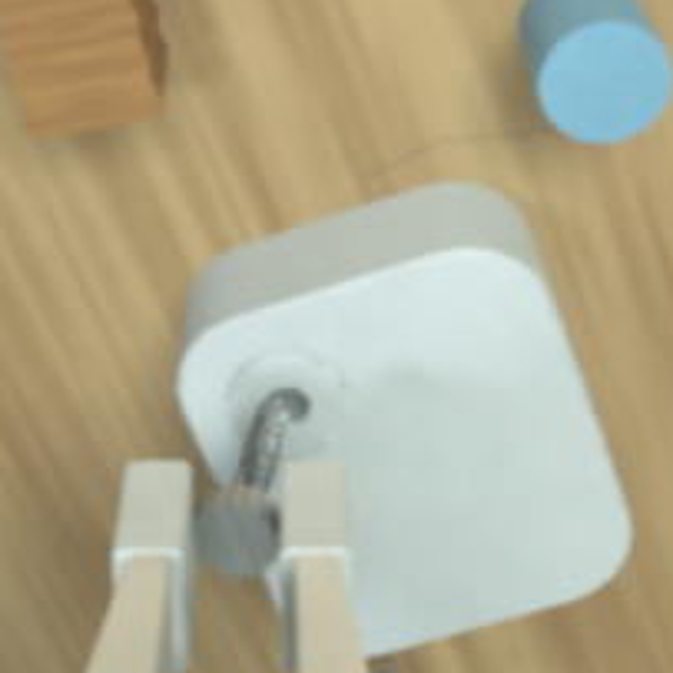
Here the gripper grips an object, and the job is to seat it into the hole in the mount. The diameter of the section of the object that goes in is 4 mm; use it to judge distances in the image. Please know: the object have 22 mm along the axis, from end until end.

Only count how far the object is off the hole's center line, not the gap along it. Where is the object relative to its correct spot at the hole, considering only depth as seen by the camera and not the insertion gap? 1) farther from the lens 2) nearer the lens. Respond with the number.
2
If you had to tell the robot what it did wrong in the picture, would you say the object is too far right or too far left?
I'd say it's too far left.
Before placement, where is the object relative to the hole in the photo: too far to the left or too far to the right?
It's too far to the left.
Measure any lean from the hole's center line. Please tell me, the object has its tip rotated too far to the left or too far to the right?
Too far to the right.
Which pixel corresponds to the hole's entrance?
(287, 408)
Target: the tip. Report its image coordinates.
(272, 413)
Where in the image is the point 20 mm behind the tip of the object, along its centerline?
(237, 528)
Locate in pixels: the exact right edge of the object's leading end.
(289, 415)
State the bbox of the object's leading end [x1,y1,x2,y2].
[255, 398, 289, 427]
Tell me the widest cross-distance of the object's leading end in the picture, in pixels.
35 px
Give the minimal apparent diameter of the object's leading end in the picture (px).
28 px
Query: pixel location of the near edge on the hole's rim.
(287, 389)
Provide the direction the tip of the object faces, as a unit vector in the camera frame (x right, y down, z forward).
[0.19, -0.36, 0.91]
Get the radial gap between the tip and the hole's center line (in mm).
2.0 mm
